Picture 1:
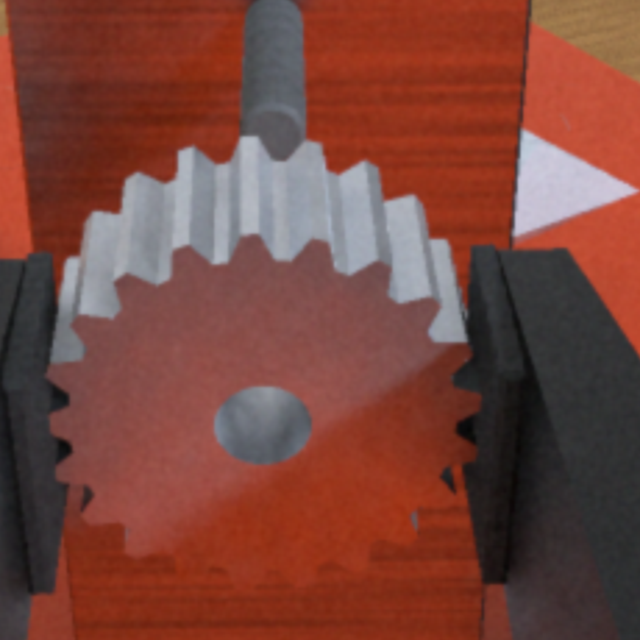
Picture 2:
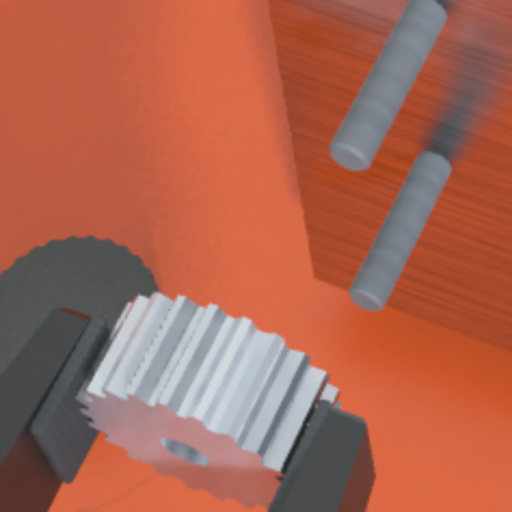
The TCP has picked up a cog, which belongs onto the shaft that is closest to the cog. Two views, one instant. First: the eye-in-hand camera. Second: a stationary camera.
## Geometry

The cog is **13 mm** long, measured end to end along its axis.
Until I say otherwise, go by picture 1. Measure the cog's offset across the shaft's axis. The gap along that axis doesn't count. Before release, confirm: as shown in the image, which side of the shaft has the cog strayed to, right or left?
Left
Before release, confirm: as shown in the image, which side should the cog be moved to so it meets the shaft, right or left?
Right
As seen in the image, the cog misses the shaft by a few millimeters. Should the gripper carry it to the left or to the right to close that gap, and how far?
To the right, 1 mm
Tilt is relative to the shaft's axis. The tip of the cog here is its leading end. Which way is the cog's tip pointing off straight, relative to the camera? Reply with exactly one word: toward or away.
toward
